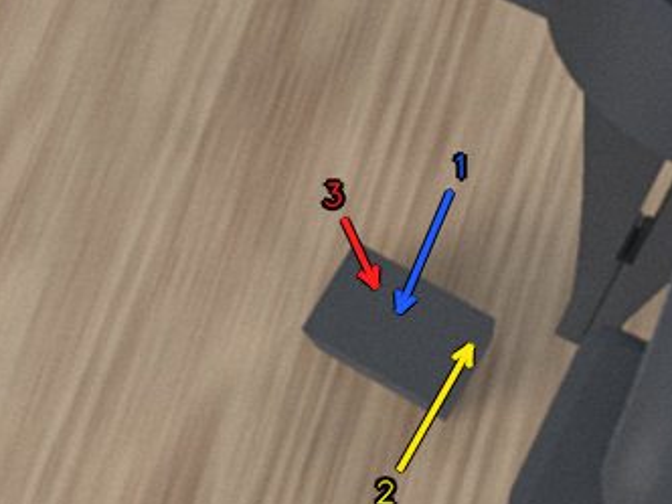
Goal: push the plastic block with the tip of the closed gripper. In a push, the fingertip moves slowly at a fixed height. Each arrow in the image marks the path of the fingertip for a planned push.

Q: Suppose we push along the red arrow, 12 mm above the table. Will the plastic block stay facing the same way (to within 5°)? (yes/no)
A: yes
